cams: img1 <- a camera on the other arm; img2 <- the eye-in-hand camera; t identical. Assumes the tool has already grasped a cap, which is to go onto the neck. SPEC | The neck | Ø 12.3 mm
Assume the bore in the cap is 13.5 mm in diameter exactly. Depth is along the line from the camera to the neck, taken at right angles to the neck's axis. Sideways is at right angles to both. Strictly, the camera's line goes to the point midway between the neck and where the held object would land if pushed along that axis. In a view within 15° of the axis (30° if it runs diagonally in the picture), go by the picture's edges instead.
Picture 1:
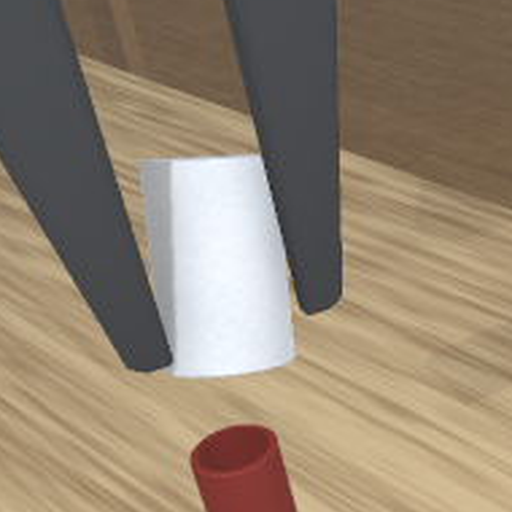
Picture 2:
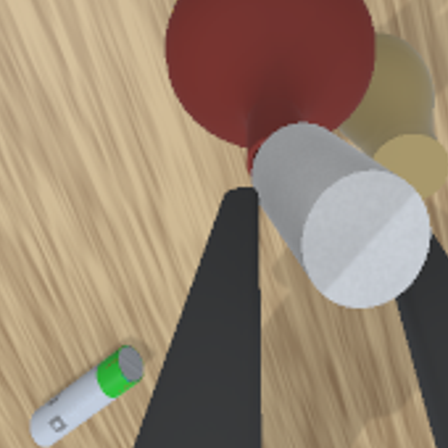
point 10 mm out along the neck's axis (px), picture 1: [216, 393]
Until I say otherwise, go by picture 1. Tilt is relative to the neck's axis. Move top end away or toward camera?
toward
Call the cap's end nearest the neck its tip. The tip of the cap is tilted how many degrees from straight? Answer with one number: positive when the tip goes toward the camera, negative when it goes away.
+20°
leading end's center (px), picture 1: [230, 364]
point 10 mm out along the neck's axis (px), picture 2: [279, 194]
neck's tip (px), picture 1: [233, 448]
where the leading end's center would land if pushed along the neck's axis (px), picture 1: [246, 422]
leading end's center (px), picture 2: [300, 172]
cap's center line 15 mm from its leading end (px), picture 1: [219, 262]
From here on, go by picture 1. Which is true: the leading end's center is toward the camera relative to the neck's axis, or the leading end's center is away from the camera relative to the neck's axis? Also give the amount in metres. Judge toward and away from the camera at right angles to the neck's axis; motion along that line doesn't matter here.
0.0056 m away
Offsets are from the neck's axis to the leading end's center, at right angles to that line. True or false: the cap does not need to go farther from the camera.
True
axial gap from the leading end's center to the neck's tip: 0.0106 m
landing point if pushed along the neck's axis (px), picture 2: [296, 140]
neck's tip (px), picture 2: [277, 163]
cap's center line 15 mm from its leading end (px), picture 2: [329, 201]
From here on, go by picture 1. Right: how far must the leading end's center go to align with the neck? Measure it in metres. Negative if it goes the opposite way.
-0.0028
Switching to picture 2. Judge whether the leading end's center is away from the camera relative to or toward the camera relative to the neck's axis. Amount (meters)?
0.0047 m toward
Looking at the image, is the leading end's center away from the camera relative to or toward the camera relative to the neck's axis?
toward
